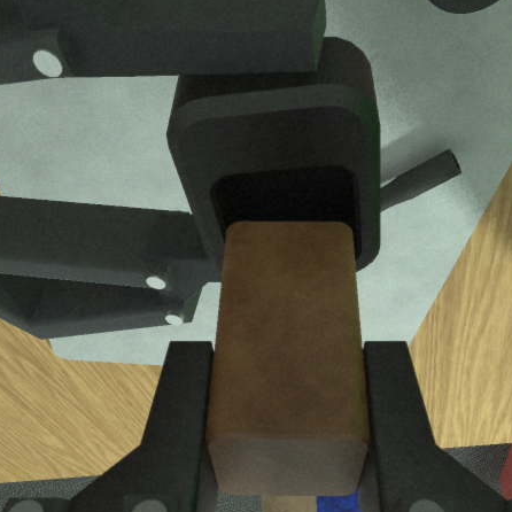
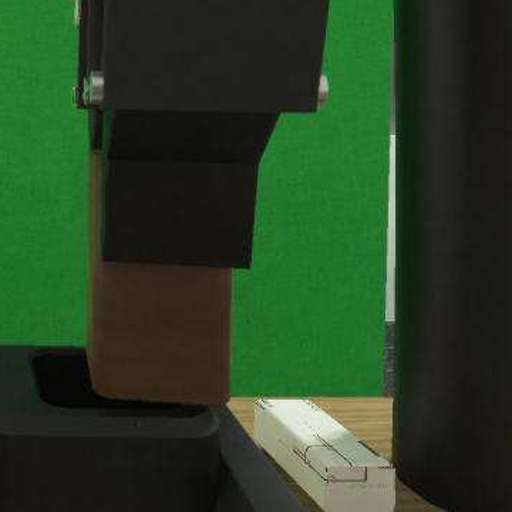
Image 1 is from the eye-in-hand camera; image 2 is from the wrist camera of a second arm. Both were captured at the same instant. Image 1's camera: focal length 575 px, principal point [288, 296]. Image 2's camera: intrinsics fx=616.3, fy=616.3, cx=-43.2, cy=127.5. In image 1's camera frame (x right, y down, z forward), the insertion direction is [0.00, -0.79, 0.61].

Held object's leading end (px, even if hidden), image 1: [289, 262]
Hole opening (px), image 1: [289, 224]
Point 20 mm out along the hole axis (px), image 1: [289, 312]
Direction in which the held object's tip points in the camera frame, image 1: [0.01, -0.79, 0.62]
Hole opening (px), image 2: [99, 375]
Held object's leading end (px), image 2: [151, 374]
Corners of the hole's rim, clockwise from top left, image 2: [30, 349], [144, 351], [185, 407], [44, 404]
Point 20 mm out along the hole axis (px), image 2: [102, 272]
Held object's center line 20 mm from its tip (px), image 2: [153, 270]
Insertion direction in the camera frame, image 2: [-0.01, 1.00, 0.04]
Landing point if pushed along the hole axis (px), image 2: [151, 379]
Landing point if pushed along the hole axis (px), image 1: [289, 258]

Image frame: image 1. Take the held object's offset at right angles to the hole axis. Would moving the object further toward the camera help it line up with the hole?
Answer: Yes

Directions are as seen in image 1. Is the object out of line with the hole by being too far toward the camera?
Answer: No

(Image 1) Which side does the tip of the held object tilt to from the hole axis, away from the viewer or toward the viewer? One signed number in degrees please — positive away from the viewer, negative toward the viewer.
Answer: 1

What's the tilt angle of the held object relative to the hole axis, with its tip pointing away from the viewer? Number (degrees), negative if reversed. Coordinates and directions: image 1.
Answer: 1

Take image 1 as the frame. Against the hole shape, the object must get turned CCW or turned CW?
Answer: CCW

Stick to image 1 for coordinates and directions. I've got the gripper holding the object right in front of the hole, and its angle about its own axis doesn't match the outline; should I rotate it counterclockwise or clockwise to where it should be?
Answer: Rotate it 7° counterclockwise.

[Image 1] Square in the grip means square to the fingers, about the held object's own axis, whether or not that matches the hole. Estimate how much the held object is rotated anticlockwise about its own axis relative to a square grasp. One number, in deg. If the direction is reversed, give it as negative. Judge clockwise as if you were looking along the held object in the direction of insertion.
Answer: 0
